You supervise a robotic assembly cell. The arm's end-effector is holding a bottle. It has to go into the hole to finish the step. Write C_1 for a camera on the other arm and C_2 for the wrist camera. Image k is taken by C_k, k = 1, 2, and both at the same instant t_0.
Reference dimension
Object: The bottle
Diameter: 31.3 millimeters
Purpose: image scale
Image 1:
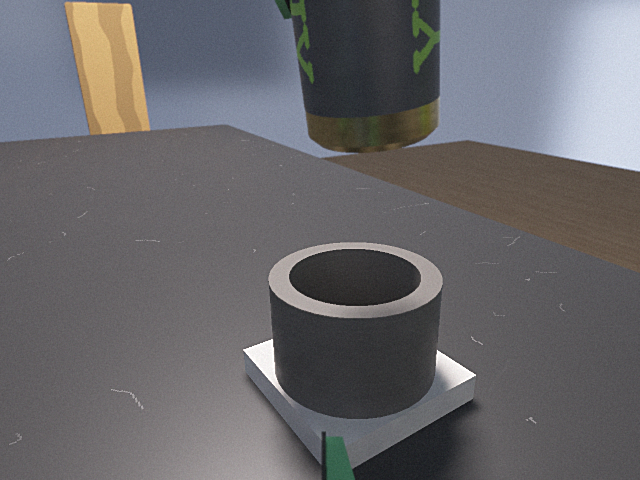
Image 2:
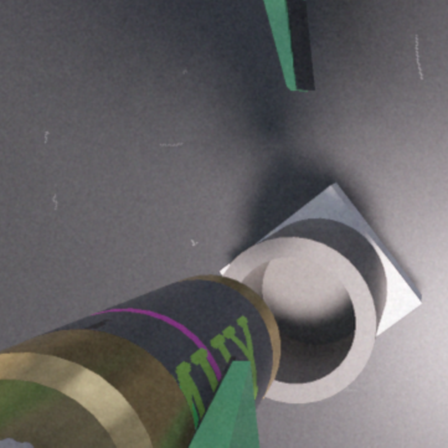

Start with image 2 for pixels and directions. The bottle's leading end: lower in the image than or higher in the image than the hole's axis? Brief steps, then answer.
Leading end at [210, 346], hole at [292, 321]
Gap along the axis ≈ 42.9 mm
Pushed straight in, it lands at [277, 283]
Its miss has a component of 36.9 px up in the image
Scale that way ≈ 3.24 px/mm
Offset = 36.9 / 3.24 = 11.4 mm
So: higher
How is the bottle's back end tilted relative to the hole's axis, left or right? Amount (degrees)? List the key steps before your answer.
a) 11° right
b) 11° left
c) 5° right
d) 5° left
Leading end at [210, 346]
30 mm back along its center line: [134, 408]
If it were straight, that would be at [116, 434]
The difference has a component of 17.0 px right
At about 6.16 px/mm, that's 17.0 / 6.16 = 2.8 mm
Its back end leans asin(2.8 / 30) = 5° that way, so its leading end points left
So: c
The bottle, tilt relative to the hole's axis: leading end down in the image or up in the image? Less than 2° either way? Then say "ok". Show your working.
Leading end at [210, 346]
30 mm back along its center line: [134, 408]
If it were straight, that would be at [116, 434]
The difference has a component of 25.9 px up in the image
At about 6.33 px/mm, that's 25.9 / 6.33 = 4.1 mm
Its back end leans asin(4.1 / 30) = 8° that way, so its leading end points down in the image
So: down
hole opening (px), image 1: [354, 273]
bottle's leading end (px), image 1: [373, 134]
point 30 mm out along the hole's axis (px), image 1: [355, 175]
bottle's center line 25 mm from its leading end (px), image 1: [365, 21]
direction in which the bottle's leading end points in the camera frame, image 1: [0.12, 0.87, 0.48]
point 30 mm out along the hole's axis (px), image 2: [253, 370]
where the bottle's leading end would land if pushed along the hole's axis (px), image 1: [370, 291]
